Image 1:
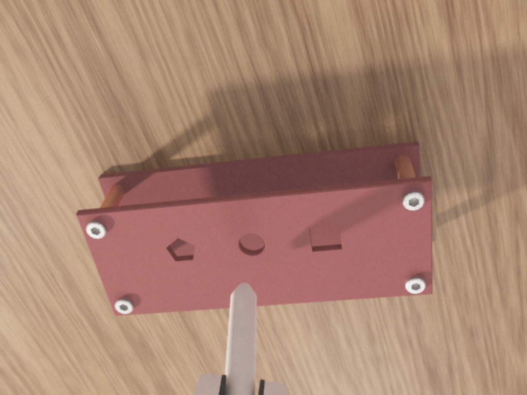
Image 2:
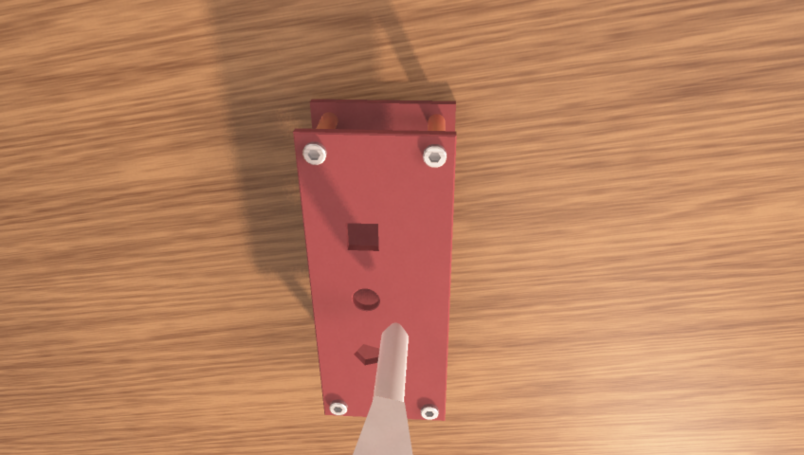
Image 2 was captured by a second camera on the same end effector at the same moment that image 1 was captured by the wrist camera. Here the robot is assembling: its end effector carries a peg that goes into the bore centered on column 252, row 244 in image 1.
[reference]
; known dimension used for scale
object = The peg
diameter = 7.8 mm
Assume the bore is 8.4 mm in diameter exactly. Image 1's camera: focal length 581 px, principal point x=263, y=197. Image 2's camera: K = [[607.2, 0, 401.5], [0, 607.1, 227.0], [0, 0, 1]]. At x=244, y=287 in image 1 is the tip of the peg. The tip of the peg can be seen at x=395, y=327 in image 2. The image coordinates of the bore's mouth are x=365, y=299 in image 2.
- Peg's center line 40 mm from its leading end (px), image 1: x=239, y=392
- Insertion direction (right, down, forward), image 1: [0.07, -0.53, 0.85]
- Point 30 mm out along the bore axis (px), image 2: x=352, y=370
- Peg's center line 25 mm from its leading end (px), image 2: x=389, y=386
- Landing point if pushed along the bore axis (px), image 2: x=397, y=309
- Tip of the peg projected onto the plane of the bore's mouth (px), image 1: x=246, y=270
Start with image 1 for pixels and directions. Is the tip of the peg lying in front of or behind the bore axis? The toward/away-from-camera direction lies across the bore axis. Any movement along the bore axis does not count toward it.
Behind
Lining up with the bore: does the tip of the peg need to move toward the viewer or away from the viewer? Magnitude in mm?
Toward, 10.4 mm
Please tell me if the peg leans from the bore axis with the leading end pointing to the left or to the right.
Left
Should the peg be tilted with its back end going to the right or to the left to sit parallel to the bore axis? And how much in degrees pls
Left, 4°
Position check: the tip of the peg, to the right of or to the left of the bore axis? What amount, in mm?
Left, 0.5 mm
